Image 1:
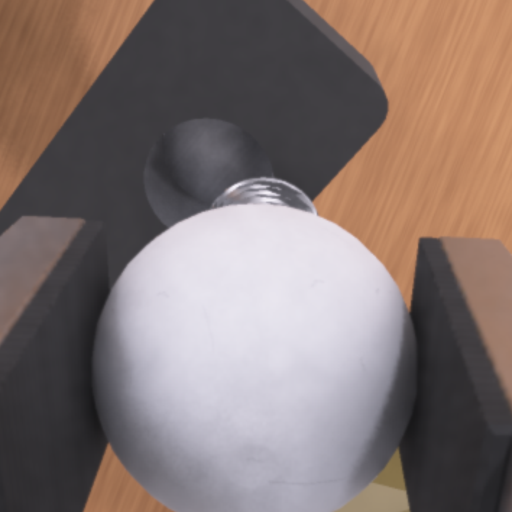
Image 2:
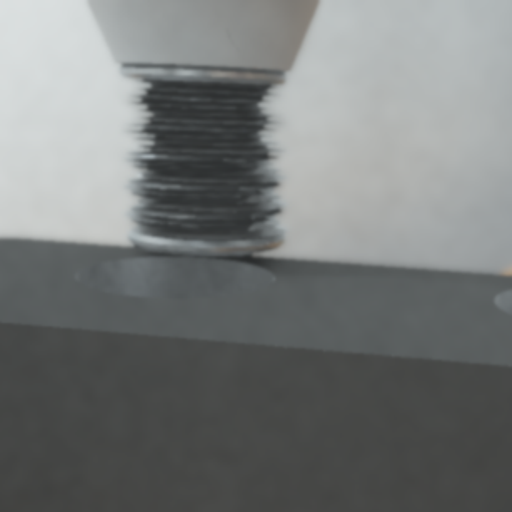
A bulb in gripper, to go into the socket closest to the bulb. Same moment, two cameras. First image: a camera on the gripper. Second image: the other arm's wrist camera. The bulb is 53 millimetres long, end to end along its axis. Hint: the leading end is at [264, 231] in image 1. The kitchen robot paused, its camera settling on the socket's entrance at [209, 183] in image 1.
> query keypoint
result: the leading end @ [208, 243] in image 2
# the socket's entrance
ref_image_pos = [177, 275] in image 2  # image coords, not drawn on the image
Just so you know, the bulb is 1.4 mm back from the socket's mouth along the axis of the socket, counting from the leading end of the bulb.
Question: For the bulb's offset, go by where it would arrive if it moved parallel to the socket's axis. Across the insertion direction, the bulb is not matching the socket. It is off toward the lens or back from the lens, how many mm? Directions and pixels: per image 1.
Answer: Back from the lens, 4.6 mm.
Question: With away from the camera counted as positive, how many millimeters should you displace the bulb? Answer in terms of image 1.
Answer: -4.6 mm
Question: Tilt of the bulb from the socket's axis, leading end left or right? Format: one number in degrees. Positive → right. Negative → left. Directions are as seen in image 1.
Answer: -1
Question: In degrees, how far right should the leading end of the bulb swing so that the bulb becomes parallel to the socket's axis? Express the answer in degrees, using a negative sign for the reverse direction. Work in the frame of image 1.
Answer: 1
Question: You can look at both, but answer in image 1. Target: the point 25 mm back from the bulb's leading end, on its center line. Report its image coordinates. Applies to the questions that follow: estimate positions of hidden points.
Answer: [260, 311]
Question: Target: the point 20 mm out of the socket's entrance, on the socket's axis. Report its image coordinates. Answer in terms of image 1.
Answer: [191, 236]
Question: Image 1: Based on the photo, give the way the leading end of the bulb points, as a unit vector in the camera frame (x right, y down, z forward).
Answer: [-0.03, -0.45, 0.89]
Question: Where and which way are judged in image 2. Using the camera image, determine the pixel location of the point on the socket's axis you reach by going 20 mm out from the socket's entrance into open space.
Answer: [171, 45]
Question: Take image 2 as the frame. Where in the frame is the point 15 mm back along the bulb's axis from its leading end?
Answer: [204, 89]
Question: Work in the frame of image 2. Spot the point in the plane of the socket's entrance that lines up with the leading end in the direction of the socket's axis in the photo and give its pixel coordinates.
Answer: [208, 256]
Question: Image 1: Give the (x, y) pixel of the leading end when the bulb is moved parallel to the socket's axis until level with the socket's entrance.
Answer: [264, 227]
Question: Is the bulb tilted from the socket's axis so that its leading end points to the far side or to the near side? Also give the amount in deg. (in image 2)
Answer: Near side, 1 deg
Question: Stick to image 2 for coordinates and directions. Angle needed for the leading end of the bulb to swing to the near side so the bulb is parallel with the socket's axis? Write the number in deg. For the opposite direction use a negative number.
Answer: -1
